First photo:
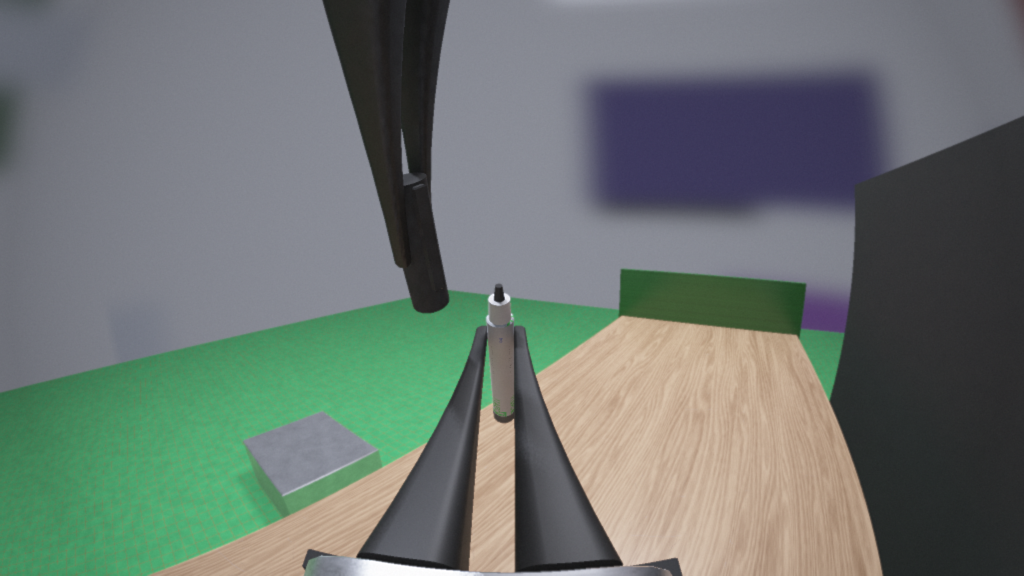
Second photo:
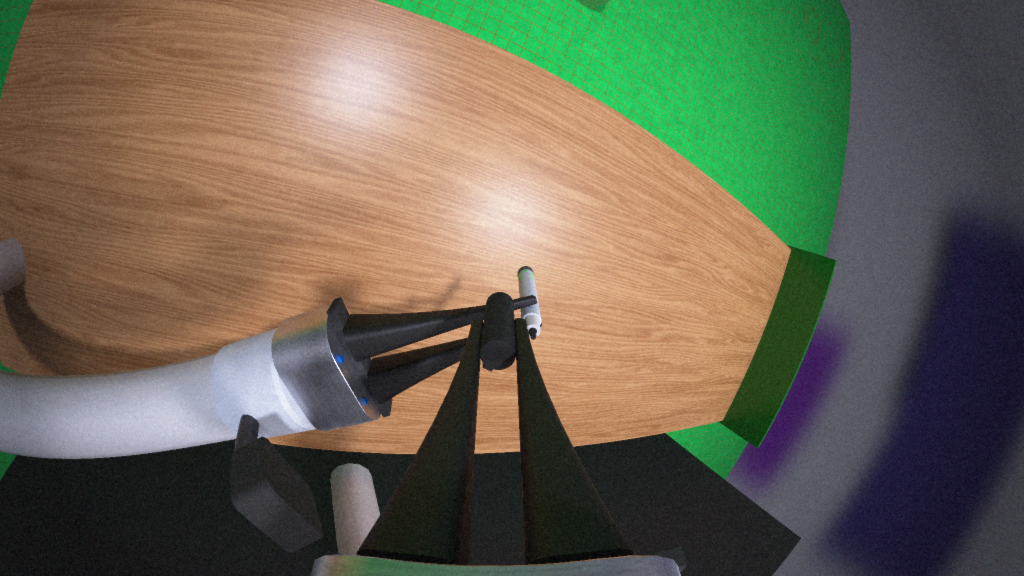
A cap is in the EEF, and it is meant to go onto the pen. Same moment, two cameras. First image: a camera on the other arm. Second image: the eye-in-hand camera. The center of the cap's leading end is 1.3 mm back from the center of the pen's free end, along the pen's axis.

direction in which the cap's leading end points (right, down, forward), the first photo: [0.07, 0.82, 0.56]
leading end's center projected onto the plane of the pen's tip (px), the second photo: (499, 303)
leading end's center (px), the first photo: (431, 302)
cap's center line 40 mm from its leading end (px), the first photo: (409, 206)
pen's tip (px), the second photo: (533, 337)
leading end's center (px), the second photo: (499, 304)
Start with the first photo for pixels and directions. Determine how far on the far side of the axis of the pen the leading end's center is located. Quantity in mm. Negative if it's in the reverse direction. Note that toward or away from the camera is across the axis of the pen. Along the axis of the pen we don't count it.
-8.7
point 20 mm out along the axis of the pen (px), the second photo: (536, 358)
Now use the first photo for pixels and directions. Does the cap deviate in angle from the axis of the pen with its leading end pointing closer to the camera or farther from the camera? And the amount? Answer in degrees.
closer, 1°
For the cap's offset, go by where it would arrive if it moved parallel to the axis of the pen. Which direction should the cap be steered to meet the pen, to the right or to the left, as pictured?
It should be steered to the right.
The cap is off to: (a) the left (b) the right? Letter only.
a
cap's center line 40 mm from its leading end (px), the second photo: (498, 343)
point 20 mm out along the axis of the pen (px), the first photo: (497, 242)
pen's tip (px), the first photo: (498, 285)
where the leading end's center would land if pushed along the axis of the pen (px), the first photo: (431, 305)
